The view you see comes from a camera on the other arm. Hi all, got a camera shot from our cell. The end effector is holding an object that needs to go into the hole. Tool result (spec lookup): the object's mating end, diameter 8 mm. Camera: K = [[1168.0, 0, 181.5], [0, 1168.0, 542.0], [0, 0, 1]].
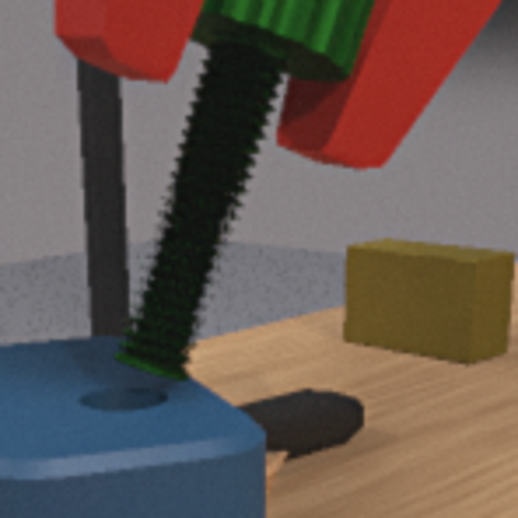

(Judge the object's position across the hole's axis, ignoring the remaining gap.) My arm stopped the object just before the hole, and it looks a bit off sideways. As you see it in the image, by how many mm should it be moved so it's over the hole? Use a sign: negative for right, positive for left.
+2.7 mm
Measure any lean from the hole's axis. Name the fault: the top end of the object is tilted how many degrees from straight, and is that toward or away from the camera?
8.3 degrees away from the camera
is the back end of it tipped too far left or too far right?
right
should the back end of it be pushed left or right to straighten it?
left
